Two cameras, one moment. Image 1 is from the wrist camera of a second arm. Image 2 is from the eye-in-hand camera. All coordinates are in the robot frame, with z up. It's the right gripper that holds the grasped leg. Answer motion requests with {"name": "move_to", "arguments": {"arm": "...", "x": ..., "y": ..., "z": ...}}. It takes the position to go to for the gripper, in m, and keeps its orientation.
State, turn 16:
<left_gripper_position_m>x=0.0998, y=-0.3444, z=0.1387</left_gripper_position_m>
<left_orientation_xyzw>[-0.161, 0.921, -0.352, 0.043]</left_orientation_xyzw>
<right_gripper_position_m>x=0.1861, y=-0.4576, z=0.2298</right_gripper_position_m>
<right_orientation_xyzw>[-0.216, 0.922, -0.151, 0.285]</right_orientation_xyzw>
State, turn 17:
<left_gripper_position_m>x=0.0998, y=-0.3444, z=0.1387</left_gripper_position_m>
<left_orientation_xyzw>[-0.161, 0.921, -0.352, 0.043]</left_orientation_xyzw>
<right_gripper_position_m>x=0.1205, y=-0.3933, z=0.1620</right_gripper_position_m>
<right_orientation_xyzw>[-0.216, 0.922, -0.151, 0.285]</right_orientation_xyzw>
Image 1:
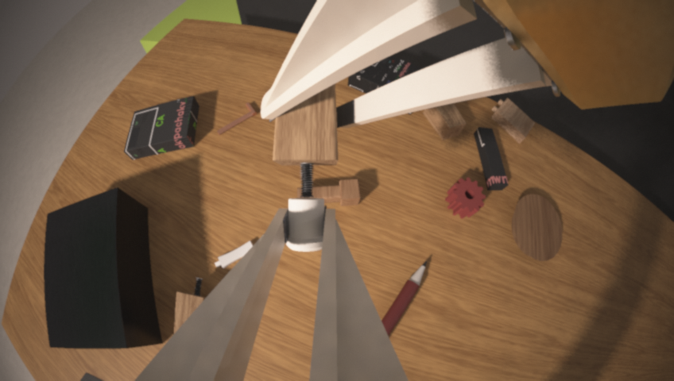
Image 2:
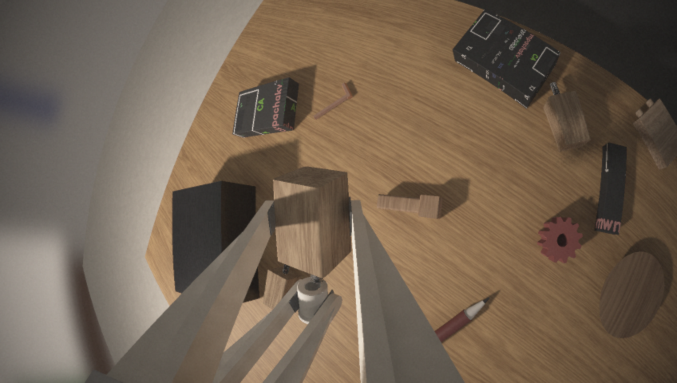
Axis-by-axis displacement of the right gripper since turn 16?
x=-0.0656, y=0.0643, z=-0.0678
